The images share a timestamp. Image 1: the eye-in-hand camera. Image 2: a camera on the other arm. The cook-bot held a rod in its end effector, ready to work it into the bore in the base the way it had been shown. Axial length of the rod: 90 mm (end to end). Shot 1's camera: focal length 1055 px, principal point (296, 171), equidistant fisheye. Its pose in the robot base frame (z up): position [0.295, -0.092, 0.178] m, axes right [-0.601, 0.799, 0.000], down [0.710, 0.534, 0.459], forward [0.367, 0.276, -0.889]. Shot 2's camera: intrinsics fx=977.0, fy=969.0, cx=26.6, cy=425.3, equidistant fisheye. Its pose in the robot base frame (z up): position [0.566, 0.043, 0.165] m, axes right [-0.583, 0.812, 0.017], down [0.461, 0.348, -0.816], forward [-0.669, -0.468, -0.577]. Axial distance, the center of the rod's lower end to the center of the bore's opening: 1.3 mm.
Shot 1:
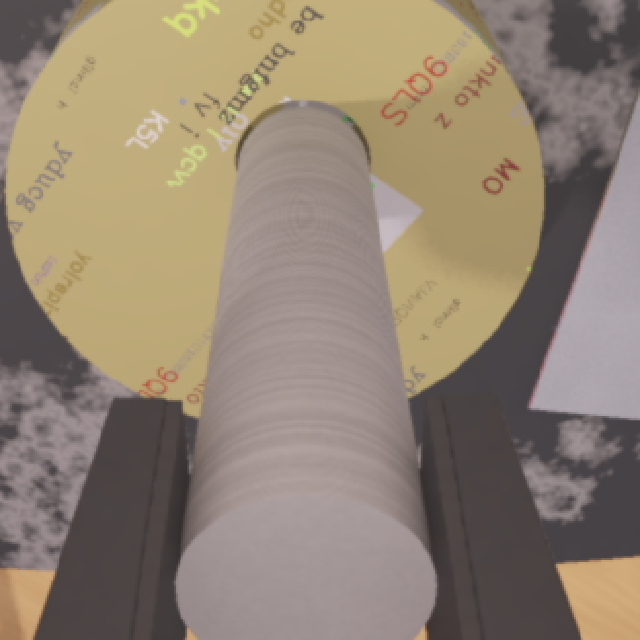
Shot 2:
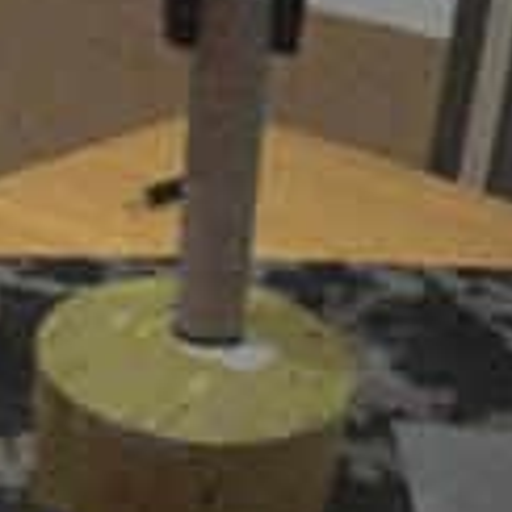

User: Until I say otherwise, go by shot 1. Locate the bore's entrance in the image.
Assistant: (302, 161)
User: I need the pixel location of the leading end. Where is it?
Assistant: (303, 168)
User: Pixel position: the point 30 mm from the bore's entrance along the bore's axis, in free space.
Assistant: (304, 270)
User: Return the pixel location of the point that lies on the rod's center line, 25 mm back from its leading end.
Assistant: (303, 237)
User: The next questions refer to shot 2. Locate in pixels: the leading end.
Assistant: (208, 326)
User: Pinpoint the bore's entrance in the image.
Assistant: (207, 329)
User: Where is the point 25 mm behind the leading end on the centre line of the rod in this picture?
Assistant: (216, 238)
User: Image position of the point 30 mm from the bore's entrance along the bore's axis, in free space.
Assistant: (220, 228)
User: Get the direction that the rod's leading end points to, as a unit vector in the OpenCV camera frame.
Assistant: [-0.01, 0.88, 0.48]
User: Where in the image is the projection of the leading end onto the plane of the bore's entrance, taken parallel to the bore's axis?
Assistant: (208, 330)
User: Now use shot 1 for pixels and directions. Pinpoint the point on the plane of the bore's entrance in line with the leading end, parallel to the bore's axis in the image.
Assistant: (303, 165)
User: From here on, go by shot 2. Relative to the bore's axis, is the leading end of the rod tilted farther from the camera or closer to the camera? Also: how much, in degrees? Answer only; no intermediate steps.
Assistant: 7° closer
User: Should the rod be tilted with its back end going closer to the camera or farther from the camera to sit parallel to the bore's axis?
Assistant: closer
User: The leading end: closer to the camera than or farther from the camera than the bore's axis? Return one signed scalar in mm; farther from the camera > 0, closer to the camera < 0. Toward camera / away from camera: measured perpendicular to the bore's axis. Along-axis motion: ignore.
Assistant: 0
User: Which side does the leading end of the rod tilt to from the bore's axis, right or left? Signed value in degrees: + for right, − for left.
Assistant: 2
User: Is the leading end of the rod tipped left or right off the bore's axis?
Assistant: right
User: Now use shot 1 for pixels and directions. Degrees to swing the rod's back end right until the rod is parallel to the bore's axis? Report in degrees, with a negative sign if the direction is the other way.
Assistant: 0
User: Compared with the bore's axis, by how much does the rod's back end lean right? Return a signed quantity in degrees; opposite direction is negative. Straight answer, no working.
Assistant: 0
